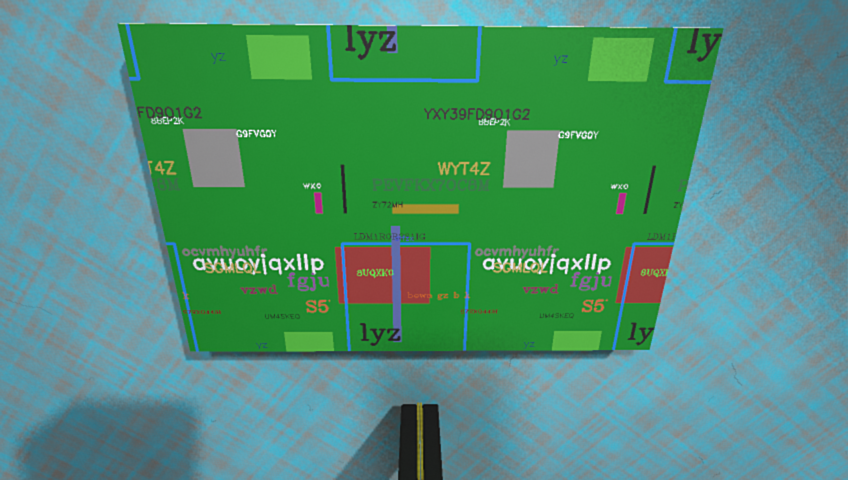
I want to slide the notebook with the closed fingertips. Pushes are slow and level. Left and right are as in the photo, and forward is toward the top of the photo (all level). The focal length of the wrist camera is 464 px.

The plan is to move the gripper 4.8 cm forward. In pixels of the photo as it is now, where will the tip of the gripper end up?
[420, 285]

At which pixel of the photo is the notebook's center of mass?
[422, 203]

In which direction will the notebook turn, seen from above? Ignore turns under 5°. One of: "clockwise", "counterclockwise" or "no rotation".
no rotation
